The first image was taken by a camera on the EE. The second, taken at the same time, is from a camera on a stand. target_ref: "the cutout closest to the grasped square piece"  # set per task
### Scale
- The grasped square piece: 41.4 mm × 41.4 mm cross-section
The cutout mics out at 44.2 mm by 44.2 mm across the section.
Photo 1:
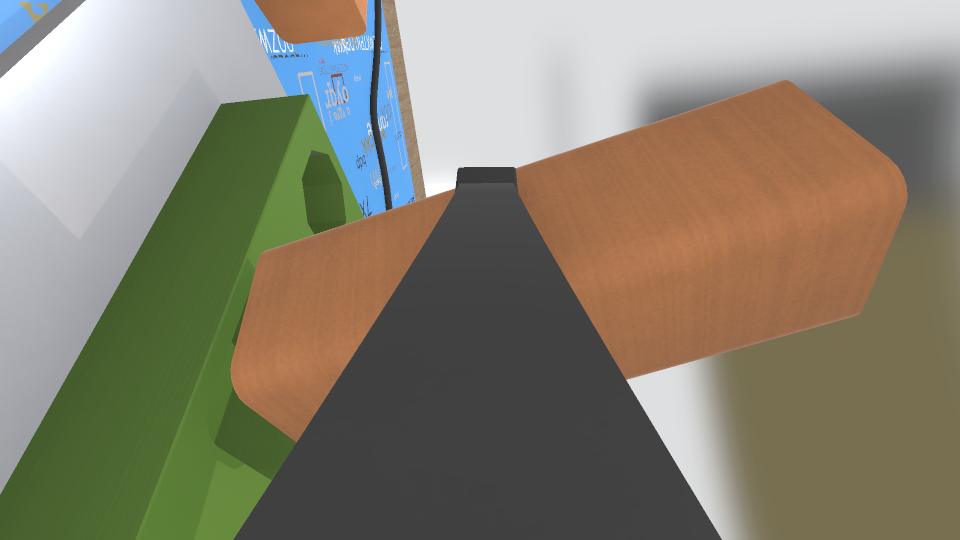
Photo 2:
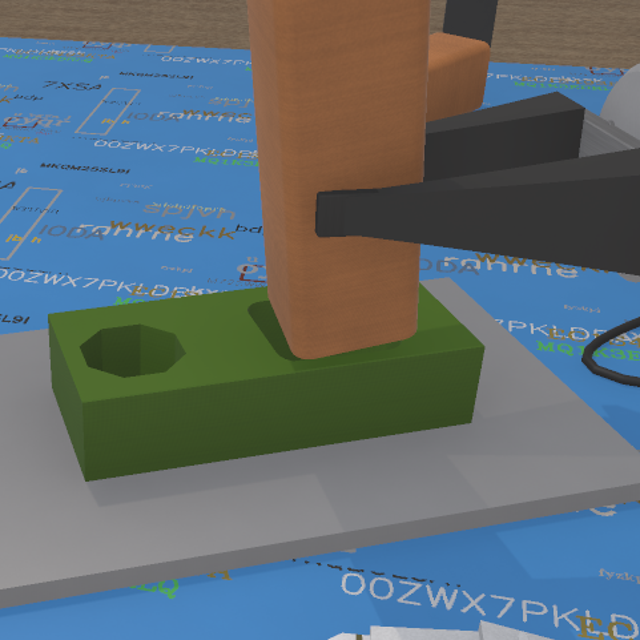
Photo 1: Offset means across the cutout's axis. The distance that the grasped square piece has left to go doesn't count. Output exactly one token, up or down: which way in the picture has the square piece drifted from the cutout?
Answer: up
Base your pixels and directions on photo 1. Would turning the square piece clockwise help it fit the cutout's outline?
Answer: No.
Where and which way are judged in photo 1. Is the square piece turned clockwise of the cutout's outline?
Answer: Yes.
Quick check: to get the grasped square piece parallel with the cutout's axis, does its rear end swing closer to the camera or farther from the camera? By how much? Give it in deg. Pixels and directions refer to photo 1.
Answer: farther, 3 degrees
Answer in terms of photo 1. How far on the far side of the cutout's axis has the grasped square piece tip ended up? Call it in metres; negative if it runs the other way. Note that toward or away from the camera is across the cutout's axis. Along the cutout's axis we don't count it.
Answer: -0.011
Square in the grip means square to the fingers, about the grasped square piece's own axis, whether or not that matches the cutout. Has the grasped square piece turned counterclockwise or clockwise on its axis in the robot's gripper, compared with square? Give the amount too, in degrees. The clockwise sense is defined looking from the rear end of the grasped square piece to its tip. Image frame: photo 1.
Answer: counterclockwise, 6 degrees
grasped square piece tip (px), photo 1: (299, 356)
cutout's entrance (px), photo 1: (275, 381)
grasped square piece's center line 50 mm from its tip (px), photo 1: (494, 296)
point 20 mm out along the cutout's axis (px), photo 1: (348, 377)
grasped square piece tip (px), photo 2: (340, 310)
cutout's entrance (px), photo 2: (322, 324)
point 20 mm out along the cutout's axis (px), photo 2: (327, 272)
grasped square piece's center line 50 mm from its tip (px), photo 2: (337, 182)
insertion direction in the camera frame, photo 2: [0.02, 0.84, 0.54]
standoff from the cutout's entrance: 0.012 m
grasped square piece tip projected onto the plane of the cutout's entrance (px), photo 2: (336, 342)
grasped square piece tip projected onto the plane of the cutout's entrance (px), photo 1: (251, 359)
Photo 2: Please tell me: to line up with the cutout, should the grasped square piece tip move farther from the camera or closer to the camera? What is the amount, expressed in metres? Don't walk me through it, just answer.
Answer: farther, 0.012 m
